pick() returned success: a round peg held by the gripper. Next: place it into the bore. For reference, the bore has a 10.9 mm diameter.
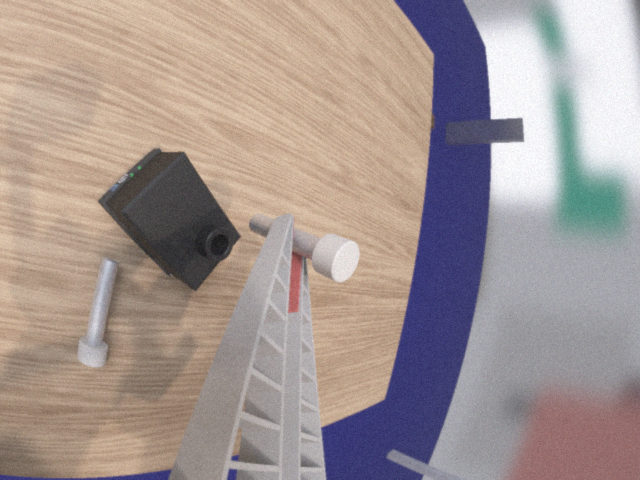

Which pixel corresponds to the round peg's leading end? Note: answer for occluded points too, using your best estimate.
[256, 222]

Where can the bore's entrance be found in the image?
[220, 245]

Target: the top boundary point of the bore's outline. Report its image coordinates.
[223, 235]

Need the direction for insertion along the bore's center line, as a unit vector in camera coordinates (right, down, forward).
[-0.79, -0.21, 0.57]

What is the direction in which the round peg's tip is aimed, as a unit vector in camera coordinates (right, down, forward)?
[-0.73, -0.29, 0.62]

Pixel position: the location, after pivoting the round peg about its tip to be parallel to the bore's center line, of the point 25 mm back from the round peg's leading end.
[290, 232]

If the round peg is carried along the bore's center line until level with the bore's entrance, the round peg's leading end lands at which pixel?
[254, 222]

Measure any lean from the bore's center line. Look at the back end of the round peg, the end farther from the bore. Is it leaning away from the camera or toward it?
Toward it

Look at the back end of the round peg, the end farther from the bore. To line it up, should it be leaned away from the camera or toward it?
Away

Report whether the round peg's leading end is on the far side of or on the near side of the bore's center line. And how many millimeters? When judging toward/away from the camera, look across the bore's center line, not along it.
17.1 mm to the far side

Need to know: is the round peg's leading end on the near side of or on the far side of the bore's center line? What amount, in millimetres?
17.1 mm to the far side

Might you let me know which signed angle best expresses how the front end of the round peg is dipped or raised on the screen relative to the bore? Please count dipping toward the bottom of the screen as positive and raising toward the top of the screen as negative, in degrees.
-6°
